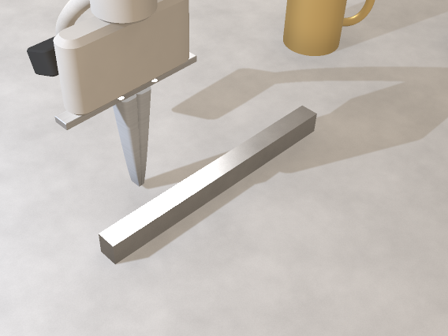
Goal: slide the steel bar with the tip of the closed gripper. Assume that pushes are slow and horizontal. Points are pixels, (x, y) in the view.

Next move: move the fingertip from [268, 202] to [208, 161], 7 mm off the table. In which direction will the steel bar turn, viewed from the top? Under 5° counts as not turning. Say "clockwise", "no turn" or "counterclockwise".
counterclockwise
